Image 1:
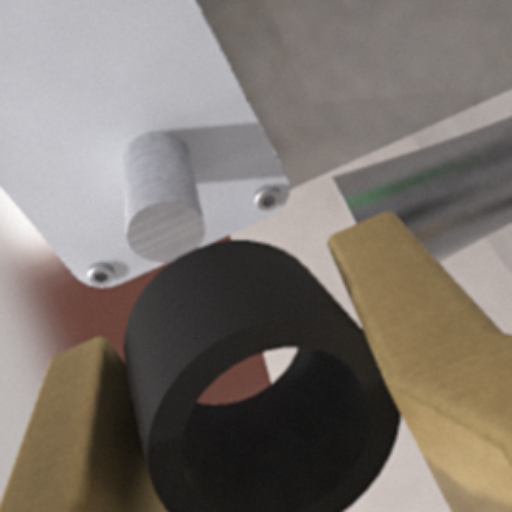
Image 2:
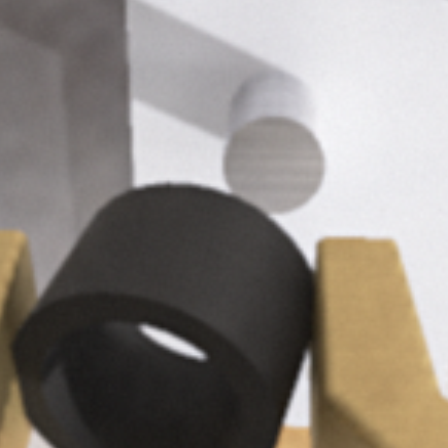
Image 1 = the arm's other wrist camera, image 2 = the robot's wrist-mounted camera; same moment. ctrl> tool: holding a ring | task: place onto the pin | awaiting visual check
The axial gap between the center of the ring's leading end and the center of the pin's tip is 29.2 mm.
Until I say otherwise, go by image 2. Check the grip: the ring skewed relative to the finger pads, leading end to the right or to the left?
Right

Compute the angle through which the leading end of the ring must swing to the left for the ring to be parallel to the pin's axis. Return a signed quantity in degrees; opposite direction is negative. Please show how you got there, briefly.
Leading end at (197, 288)
10 mm back along its center line: (169, 346)
If it were straight, that would be at (191, 331)
The difference has a component of 21.3 px to the left
At about 10.04 px/mm, that's 21.3 / 10.04 = 2.1 mm
Its back end leans asin(2.1 / 10) = 12° that way, so its leading end points to the right
Answer: 12

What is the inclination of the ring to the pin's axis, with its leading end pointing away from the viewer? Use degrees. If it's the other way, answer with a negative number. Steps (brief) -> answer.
Leading end at (197, 288)
10 mm back along its center line: (169, 346)
If it were straight, that would be at (191, 331)
The difference has a component of 19.0 px away from the viewer
At about 8.71 px/mm, that's 19.0 / 8.71 = 2.2 mm
Its back end leans asin(2.2 / 10) = 13° that way, so its leading end points toward the viewer
Answer: -13

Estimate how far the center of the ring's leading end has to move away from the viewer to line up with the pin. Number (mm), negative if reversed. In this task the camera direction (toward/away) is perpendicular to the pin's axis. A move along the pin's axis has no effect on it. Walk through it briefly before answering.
Image 2: leading end at (197, 288), pin at (274, 166)
Image 1: leading end at (227, 336), pin at (166, 233)
Let g be the gap along the axis, d the offset away from image 2's camera, and s the offset to the right in image 2
s ≈ -7.8 mm
In image 2 it looks 12.9 mm out along the axis: 0.33 g + 0.94 d + 0.08 s = 12.9
In image 1 it looks 14.0 mm out along the axis: 0.64 g - 0.73 d + 0.24 s = 14.0
Solving: g = 29.4 mm, d = 4.1 mm
Answer: -4.1
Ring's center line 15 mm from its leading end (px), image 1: (266, 412)
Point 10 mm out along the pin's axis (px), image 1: (171, 273)
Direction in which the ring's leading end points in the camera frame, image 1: [-0.20, -0.26, 0.95]
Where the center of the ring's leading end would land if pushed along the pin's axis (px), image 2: (212, 191)
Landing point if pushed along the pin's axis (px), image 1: (199, 199)

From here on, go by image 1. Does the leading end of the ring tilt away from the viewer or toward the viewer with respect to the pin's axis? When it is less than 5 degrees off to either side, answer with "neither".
Away
